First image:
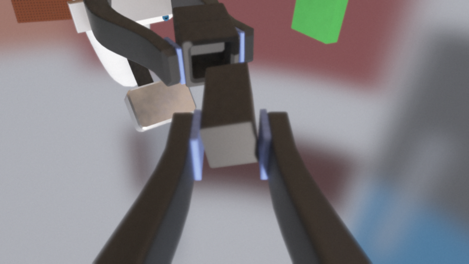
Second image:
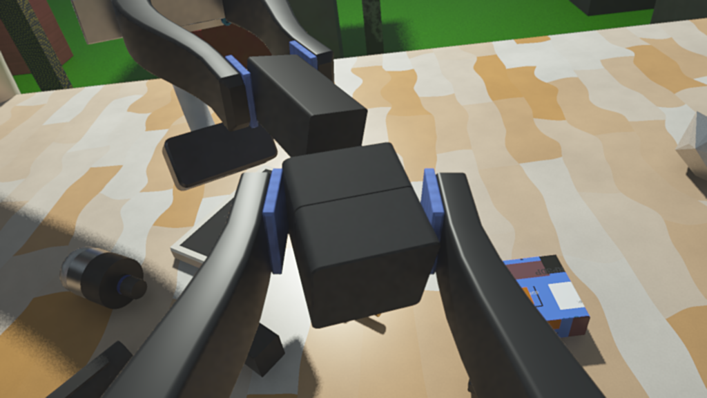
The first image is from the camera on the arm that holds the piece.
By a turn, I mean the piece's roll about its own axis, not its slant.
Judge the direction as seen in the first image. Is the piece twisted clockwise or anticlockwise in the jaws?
anticlockwise
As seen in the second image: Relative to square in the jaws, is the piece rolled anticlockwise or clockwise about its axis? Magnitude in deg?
10° clockwise
